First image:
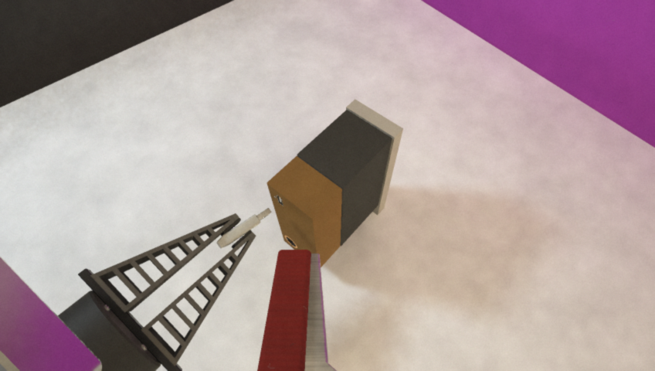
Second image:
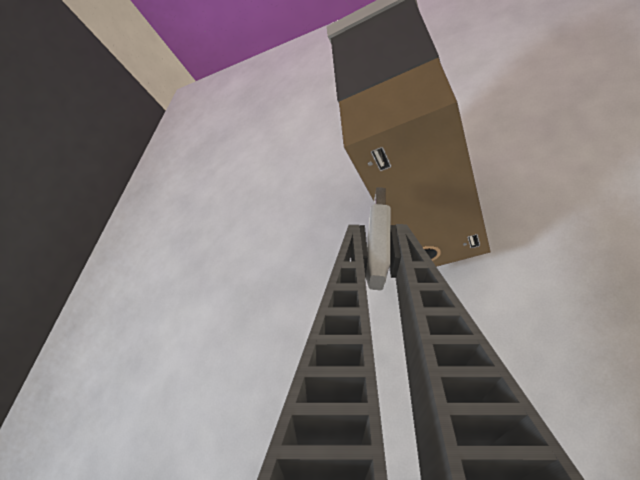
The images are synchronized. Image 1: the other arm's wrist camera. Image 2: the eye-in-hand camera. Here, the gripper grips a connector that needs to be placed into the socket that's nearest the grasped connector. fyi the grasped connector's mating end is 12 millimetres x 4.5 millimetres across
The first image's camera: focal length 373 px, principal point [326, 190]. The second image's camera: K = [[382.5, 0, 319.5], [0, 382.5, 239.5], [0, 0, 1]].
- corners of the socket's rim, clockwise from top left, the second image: [371, 151], [382, 147], [390, 166], [380, 170]

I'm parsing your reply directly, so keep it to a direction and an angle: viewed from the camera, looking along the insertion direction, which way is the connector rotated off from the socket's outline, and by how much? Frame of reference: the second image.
clockwise 25°
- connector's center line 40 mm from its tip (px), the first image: [227, 239]
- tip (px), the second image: [379, 196]

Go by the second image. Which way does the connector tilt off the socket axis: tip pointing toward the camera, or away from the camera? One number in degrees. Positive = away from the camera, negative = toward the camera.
5

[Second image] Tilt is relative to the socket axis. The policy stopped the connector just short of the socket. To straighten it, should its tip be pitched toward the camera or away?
Its tip should be pitched toward the camera.

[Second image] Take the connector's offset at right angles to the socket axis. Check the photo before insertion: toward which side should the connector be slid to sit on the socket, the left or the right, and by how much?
The right, 3.7 mm

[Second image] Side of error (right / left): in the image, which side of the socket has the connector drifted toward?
Left
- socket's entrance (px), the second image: [381, 159]
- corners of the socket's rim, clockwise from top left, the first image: [276, 195], [281, 198], [283, 205], [279, 202]
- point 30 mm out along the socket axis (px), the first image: [252, 226]
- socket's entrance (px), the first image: [280, 200]
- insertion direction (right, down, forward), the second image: [-0.03, -0.80, 0.60]
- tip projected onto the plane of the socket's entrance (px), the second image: [377, 182]
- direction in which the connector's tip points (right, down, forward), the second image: [0.12, -0.76, 0.63]
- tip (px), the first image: [268, 211]
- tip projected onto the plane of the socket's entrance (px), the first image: [276, 203]
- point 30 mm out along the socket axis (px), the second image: [391, 209]

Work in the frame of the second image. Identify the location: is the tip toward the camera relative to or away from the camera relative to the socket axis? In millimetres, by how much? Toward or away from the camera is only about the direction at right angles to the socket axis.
away, 14.0 mm

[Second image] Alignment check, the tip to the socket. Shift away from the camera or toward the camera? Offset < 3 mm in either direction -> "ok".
toward
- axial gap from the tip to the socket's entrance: 9.3 mm

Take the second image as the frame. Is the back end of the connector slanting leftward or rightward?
It slants leftward.
